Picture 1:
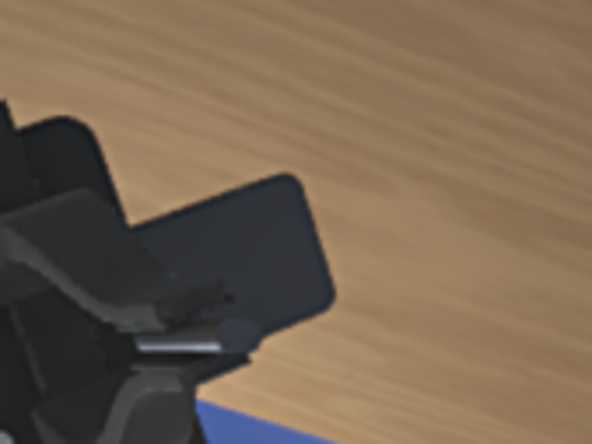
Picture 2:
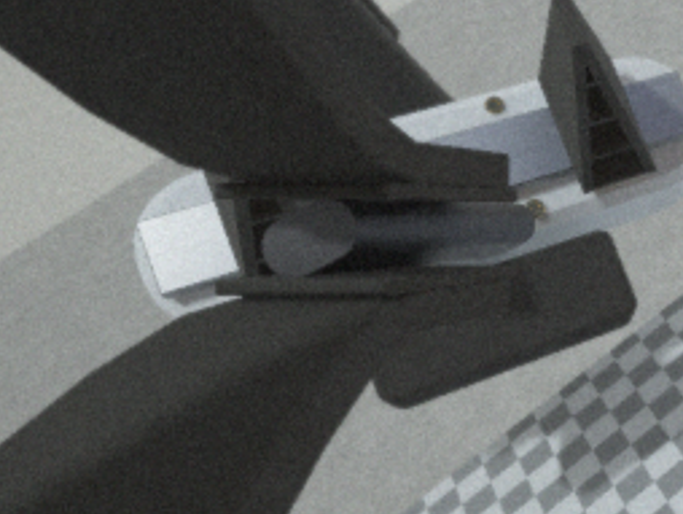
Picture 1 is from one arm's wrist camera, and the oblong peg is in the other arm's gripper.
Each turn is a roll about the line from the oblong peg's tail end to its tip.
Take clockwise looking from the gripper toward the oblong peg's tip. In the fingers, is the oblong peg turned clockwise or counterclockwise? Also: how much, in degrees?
27 deg counterclockwise

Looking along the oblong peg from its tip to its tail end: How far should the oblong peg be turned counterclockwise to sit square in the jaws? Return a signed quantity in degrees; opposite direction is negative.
+27

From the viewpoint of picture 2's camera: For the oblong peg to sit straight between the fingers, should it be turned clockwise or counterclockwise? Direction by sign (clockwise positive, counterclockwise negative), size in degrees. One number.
+27
